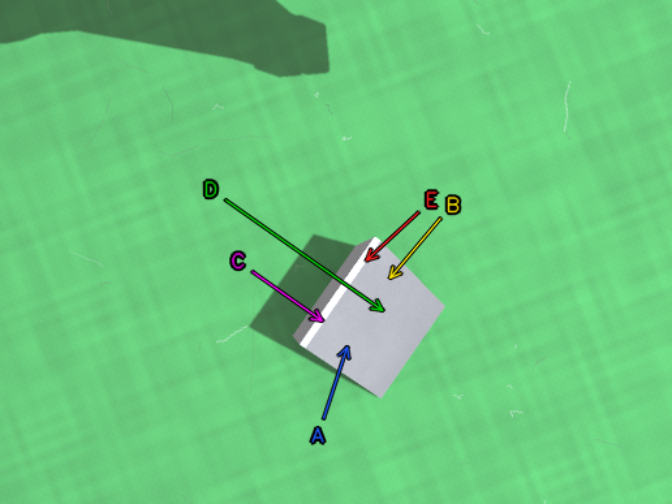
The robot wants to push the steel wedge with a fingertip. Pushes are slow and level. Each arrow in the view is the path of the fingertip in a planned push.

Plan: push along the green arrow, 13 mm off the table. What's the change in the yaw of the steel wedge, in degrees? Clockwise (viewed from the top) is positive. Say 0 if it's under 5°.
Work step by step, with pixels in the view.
The push goes from (225, 200) to (382, 310).
In the view, it goes mostly right.
The center of mass is at (361, 313).
The push's line passes above the center of mass.
Pushing right, above the center of mass, turns it clockwise.
Answer: 47
